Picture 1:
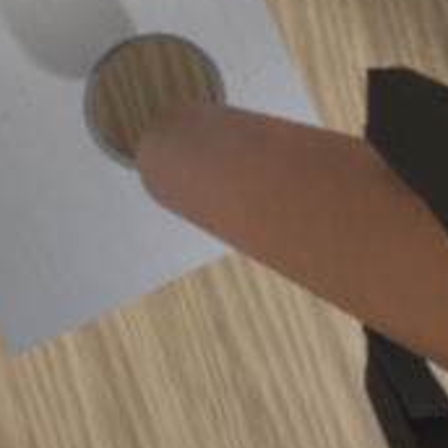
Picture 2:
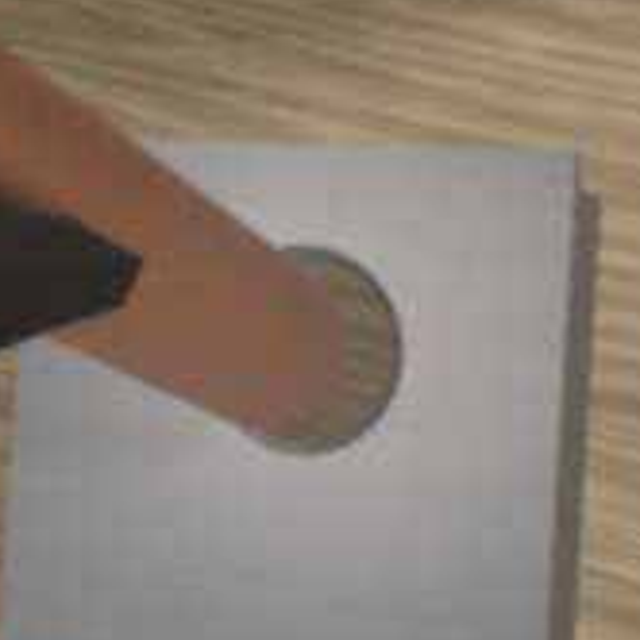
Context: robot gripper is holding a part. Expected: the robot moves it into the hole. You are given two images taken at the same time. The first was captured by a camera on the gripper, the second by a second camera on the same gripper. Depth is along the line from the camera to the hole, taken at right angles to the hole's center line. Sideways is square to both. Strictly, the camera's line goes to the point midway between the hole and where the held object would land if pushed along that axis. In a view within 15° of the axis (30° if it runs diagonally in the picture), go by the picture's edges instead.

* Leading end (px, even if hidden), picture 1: [189, 155]
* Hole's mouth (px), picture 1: [155, 103]
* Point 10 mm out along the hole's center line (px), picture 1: [162, 117]
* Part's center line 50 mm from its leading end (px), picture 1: [329, 211]
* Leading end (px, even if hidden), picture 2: [268, 346]
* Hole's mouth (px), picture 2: [301, 350]
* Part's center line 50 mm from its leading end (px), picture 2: [57, 221]
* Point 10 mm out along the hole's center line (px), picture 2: [273, 350]
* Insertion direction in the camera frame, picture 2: [0.44, 0.05, 0.89]
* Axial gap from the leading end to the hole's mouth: 23.1 mm
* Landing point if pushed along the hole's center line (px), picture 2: [332, 345]
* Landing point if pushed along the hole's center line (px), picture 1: [168, 120]
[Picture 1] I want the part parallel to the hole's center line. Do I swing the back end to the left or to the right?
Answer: Left
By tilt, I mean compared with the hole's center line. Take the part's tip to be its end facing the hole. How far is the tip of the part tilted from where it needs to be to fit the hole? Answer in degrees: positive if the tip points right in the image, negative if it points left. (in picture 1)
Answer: -14°
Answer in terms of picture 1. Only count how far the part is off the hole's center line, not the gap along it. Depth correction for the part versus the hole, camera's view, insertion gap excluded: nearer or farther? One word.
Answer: nearer
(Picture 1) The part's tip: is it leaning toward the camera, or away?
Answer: away
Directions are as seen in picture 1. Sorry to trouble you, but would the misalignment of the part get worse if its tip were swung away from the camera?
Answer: Yes
